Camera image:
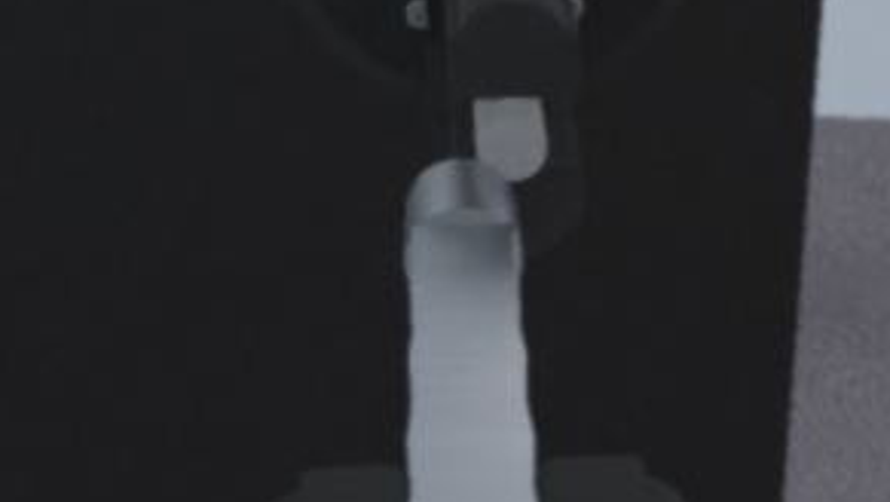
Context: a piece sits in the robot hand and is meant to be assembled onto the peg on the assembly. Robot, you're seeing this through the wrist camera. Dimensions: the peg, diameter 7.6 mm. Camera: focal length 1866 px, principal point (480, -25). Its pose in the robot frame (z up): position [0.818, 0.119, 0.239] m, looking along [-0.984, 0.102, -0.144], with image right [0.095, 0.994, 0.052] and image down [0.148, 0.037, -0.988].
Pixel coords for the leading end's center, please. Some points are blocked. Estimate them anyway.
(461, 208)

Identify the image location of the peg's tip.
(511, 148)

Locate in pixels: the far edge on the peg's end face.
(513, 180)

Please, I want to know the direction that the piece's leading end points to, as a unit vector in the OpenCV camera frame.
[-0.03, -0.31, 0.95]

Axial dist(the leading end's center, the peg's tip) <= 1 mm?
yes

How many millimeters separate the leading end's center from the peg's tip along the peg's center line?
0.1 mm

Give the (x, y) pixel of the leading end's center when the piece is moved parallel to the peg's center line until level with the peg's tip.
(461, 207)

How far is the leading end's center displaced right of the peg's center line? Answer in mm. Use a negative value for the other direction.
-5.9

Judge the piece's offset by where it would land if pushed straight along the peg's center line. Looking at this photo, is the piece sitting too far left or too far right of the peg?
It's sitting too far left.

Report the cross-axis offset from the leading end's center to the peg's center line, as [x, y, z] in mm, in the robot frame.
[1.5, 4.9, 7.1]

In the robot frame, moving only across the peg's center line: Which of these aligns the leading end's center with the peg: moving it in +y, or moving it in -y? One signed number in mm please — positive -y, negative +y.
-4.9

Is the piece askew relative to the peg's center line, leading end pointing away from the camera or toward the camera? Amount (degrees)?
0 degrees

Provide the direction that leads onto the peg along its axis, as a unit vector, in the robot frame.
[-0.98, 0.06, 0.17]

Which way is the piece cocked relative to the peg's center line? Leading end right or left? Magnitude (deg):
0 degrees

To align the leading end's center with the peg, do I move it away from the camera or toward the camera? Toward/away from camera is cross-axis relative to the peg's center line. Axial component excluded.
toward

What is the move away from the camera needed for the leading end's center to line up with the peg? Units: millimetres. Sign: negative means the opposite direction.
-6.5
